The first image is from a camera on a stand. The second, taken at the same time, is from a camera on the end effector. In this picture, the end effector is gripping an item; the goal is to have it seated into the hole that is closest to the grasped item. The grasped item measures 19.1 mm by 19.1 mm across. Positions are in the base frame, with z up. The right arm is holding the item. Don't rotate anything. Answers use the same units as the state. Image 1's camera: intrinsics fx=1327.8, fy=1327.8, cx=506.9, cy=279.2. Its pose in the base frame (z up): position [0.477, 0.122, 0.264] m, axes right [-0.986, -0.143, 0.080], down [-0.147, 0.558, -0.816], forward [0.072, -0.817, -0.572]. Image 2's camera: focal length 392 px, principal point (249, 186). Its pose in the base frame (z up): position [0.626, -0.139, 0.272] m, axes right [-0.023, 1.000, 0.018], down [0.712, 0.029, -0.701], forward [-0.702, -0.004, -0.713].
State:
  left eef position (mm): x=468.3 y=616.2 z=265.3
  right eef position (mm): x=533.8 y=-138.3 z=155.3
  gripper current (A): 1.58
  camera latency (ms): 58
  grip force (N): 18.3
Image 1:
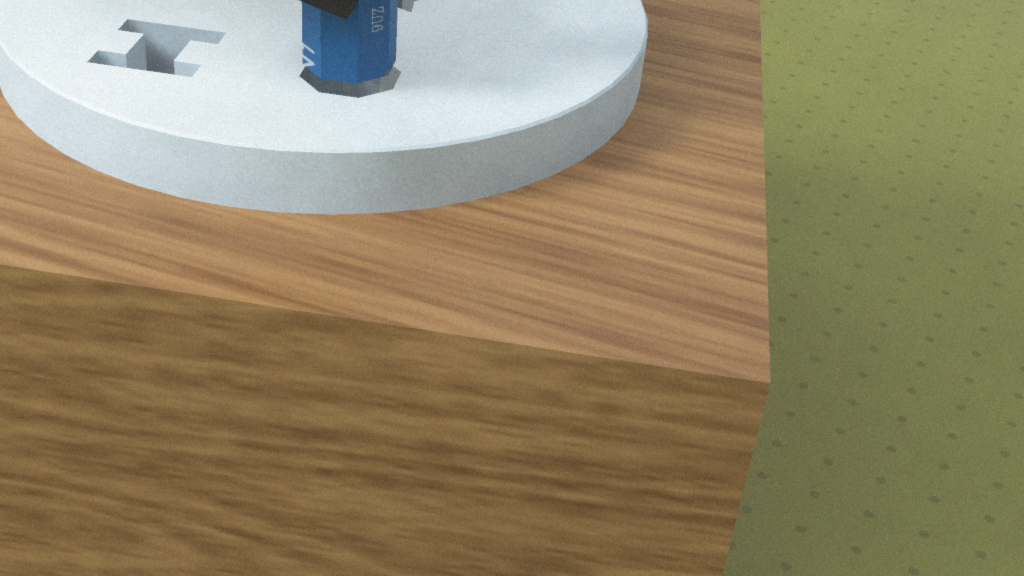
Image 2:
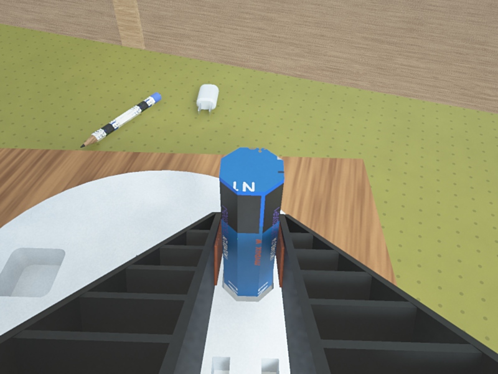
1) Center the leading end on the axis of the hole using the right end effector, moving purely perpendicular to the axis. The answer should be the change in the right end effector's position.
x=-0.3 y=0.0 z=0.0
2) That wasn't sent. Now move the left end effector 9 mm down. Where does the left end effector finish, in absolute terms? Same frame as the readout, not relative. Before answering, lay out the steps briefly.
Now at x=468.3 y=616.2 z=265.3
Move by x=0.0 y=0.0 z=-9.0
x: 468.3 + 0.0 = 468.3
y: 616.2 + 0.0 = 616.2
z: 265.3 - 9.0 = 256.3
Answer: x=468.3 y=616.2 z=256.3
